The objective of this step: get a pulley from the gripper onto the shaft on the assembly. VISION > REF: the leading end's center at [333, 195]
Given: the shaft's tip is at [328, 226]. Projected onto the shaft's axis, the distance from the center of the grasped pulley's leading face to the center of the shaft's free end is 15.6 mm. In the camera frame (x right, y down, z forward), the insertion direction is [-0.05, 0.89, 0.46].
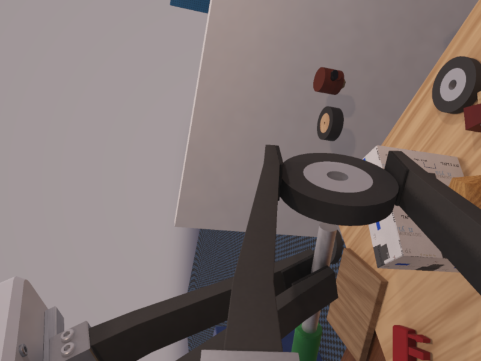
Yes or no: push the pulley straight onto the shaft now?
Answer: Yes. It's lined up and straight, so push it straight on.
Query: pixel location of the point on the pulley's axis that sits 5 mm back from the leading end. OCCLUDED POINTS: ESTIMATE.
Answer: [335, 184]
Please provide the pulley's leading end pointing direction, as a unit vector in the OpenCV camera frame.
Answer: [-0.05, 0.89, 0.46]
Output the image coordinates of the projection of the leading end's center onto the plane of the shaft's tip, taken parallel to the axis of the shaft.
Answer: [328, 226]
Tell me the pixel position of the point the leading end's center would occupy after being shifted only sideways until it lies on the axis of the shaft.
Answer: [334, 195]
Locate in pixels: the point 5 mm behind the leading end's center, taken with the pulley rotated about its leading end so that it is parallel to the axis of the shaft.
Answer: [335, 184]
